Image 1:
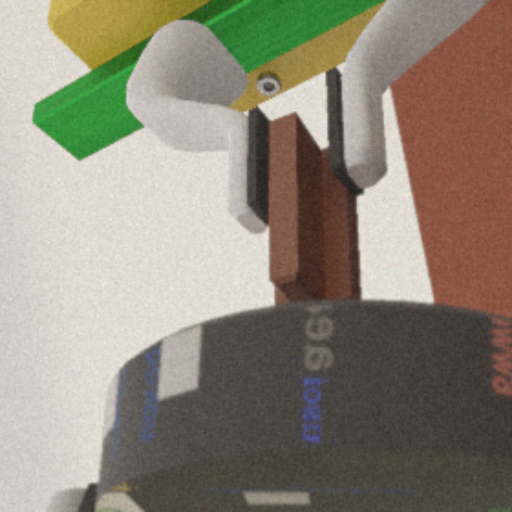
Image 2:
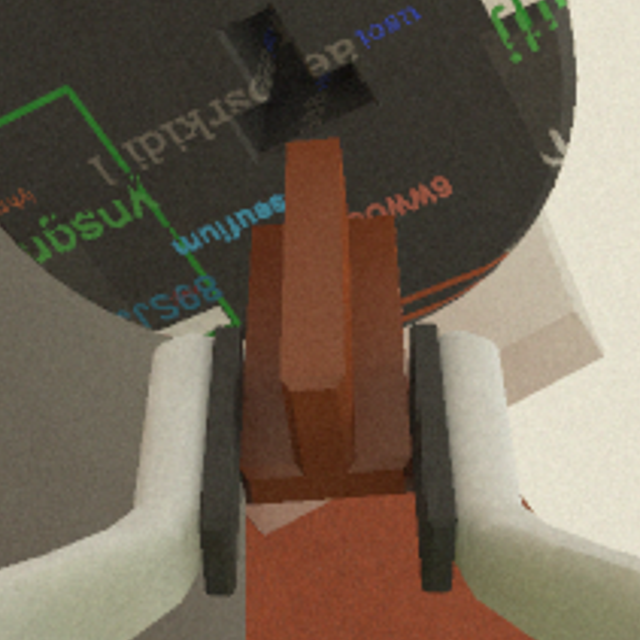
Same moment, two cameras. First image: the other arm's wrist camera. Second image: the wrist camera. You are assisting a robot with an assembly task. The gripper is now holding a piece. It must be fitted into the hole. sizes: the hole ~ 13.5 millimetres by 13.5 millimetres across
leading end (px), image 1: x=304, y=303
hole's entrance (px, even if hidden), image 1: x=327, y=410
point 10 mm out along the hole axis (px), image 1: x=328, y=341
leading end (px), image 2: x=320, y=195
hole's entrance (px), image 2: x=280, y=77
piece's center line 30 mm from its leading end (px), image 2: x=321, y=438
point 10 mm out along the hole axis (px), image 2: x=269, y=127
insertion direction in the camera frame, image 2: [0.07, -0.59, 0.80]
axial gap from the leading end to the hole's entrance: 18 mm
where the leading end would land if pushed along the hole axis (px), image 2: x=335, y=98
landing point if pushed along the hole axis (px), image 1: x=301, y=421
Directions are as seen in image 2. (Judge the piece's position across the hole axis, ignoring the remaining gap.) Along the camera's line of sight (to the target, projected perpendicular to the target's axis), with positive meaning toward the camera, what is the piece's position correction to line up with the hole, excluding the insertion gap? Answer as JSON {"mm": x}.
{"mm": 1}
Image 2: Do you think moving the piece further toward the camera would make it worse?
No
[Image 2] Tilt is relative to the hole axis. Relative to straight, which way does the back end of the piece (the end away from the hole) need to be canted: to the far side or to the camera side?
Camera side
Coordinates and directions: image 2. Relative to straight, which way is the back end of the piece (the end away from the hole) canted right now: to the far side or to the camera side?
Far side
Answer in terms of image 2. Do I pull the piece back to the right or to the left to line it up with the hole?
left
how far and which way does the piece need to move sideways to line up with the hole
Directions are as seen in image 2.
6 mm left
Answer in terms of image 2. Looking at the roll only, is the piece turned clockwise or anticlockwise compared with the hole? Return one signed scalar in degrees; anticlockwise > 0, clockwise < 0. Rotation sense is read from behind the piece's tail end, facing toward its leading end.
-24
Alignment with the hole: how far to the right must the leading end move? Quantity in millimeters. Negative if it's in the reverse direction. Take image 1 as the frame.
3
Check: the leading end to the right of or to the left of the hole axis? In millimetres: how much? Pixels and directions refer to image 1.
left, 3 mm
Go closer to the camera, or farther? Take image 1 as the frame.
Closer.
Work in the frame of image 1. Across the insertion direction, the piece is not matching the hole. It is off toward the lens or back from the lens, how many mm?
Back from the lens, 5 mm.
